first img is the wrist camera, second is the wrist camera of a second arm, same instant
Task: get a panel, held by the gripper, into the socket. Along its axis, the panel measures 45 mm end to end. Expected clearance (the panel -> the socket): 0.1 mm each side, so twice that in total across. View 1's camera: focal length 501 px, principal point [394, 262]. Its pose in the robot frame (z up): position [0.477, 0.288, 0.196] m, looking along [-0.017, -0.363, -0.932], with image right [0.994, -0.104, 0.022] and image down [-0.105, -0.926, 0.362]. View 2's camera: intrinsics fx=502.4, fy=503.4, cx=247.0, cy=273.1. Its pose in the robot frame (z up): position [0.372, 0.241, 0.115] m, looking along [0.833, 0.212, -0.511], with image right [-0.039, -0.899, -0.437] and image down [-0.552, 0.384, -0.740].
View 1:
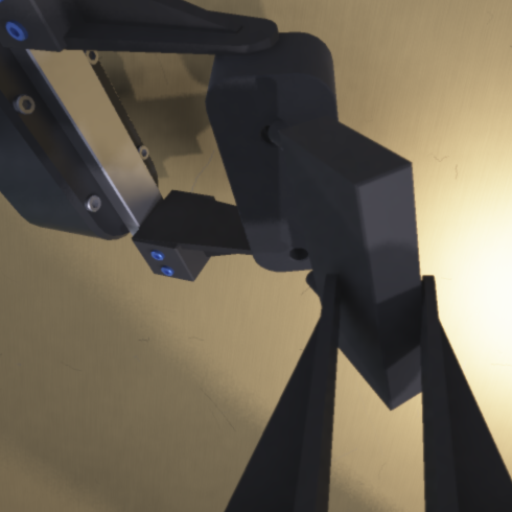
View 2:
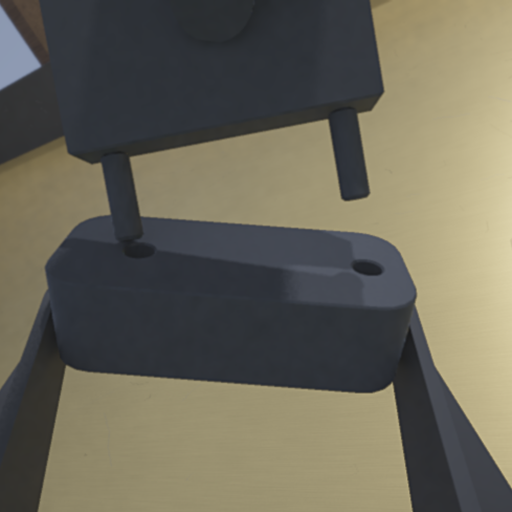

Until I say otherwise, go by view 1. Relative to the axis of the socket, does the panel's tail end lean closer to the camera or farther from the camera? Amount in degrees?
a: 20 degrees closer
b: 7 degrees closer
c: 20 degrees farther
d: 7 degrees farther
a
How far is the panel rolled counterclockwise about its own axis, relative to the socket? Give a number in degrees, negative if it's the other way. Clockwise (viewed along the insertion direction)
+1
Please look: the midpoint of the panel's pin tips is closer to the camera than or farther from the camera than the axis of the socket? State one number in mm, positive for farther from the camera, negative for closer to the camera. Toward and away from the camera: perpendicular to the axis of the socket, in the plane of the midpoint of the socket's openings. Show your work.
View 1: leading end at [297, 211], socket at [287, 202]
View 2: leading end at [241, 220], socket at [253, 258]
Let g be the gap along the axis, d the offset away from view 1's camera, and s the offset to the right in view 1
s ≈ 2.5 mm
In view 1 it looks 1.9 mm out along the axis: 0.69 g + 0.73 d - 0.01 s = 1.9
In view 2 it looks 6.7 mm out along the axis: 0.88 g - 0.08 d + 0.48 s = 6.7
Solving: g = 6.0 mm, d = -3.0 mm
Answer: -3.0
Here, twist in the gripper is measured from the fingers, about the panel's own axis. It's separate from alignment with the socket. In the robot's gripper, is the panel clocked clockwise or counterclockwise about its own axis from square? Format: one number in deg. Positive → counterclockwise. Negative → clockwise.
+8
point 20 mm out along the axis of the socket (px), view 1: [286, 262]
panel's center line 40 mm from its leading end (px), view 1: [386, 293]
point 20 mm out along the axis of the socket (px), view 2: [261, 148]
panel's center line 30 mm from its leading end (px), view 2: [212, 50]
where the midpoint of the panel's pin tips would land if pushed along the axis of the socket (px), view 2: [239, 250]
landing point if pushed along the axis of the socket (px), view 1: [297, 194]
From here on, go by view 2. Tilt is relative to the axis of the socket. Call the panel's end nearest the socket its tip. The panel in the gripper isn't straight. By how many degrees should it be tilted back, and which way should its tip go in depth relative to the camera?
28°, tip away from the camera
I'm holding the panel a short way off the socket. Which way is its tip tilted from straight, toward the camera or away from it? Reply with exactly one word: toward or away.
toward
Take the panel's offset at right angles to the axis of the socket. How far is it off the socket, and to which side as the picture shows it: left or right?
2.6 mm to the left
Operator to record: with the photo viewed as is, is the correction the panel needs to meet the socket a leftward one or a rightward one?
Rightward
